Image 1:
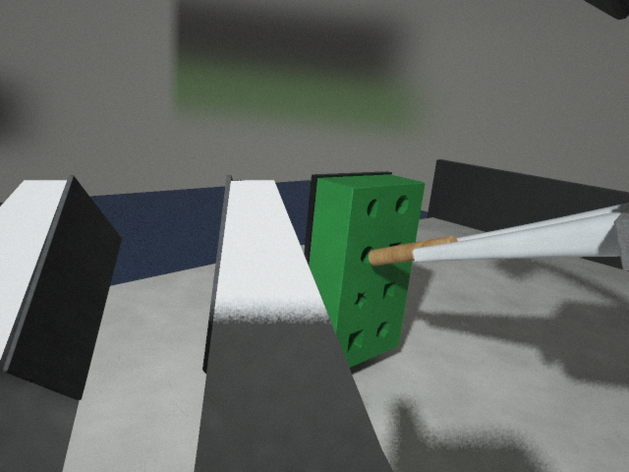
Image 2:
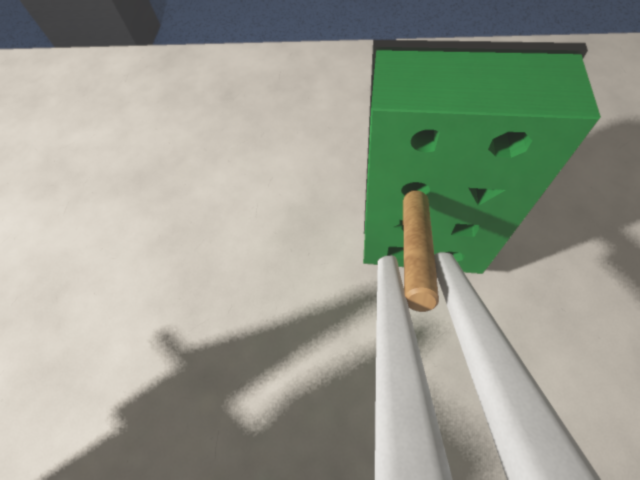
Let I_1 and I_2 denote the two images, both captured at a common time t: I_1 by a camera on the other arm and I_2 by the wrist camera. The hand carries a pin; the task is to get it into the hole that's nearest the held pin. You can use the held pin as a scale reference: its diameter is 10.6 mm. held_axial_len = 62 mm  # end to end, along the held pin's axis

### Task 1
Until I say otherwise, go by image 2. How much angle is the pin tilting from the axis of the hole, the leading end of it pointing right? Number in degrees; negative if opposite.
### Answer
-2
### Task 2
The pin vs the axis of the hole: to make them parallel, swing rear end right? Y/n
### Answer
No
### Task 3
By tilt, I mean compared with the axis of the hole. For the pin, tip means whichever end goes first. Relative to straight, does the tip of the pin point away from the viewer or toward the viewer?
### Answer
away
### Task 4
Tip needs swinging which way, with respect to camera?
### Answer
Toward the camera.
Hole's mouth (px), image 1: (367, 255)
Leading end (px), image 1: (373, 258)
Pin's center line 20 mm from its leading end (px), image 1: (396, 254)
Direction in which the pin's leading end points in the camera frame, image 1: [-0.62, 0.17, 0.77]
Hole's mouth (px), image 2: (415, 190)
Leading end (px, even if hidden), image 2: (415, 200)
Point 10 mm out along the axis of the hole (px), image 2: (415, 209)
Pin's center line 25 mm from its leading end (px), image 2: (417, 233)
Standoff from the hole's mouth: 5 mm
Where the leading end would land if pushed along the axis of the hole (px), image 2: (415, 191)
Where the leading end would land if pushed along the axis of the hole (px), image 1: (367, 255)
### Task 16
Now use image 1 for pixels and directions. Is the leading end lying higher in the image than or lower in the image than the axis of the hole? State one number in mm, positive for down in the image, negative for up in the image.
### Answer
0
